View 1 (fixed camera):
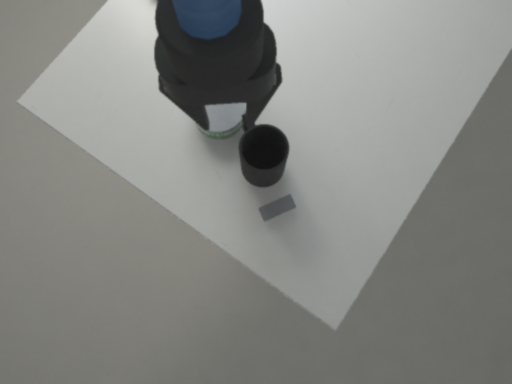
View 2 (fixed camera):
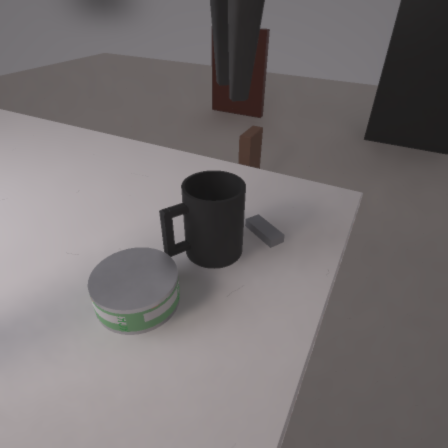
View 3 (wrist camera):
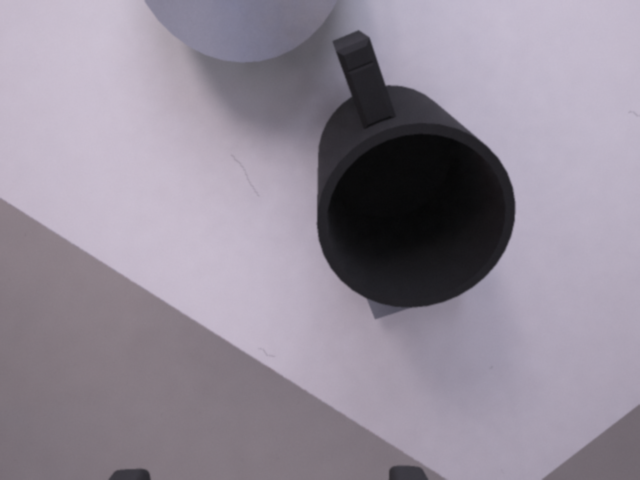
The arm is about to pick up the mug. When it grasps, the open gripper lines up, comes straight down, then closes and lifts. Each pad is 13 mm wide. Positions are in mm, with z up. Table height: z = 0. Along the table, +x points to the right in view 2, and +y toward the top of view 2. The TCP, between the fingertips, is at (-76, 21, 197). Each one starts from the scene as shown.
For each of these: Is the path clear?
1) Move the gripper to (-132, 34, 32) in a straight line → No
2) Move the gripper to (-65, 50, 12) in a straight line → No
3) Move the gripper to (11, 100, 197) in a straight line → Yes
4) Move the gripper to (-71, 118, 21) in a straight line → No
